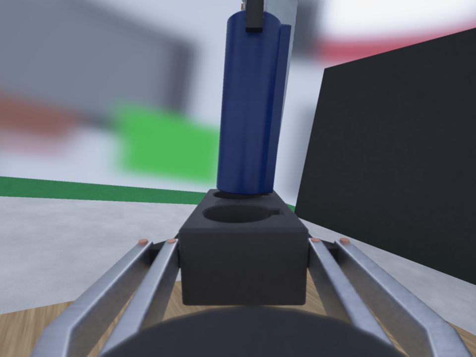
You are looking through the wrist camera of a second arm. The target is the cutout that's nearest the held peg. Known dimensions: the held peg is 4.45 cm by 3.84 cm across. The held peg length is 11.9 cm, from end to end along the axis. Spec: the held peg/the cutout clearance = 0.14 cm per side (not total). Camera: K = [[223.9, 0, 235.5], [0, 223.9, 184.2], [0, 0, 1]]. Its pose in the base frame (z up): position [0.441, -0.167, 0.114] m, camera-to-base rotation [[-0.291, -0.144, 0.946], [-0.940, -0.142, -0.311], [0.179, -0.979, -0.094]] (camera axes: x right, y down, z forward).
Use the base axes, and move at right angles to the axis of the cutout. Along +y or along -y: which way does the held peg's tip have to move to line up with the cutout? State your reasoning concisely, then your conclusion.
Move right ≈ -2.0 mm, along [-0.30, -0.93, 0.19]
Move to the far side ≈ 13.1 mm, along [0.95, -0.30, 0.06]
y: -2.0 × -0.93 + 13.1 × -0.3 = -2.1 mm
Final answer: -y
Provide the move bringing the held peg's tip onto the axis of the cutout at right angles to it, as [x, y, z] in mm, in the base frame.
[13.1, -2.0, 0.4]
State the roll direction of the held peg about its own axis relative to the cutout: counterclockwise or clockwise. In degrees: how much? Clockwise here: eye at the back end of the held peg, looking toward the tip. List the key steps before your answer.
Across its tip, its midline runs from (213, 187) to (266, 192)
Matched to the cutout, that would run from (213, 187) to (266, 192)
So it's rolled about 0°
Final answer: 0°
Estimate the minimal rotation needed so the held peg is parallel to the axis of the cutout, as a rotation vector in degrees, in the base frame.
[-5, 3, -1]
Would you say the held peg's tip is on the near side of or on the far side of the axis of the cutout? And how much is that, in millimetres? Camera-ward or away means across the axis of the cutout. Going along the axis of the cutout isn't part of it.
Can't tell exactly from this view: somewhere between 16.0 mm to the near side and 3.0 mm to the far side. A closer look or another angle would help.
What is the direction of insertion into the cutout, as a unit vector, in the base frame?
[0.00, -0.20, -0.98]
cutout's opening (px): (237, 193)
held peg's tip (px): (240, 189)
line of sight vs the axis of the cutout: 79°
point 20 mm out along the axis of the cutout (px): (237, 170)
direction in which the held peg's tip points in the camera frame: [-0.08, 0.98, 0.17]
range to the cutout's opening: 19.2 cm
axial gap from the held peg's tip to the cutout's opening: 5.7 mm
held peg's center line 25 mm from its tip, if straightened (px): (239, 158)
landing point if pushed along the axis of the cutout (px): (240, 196)
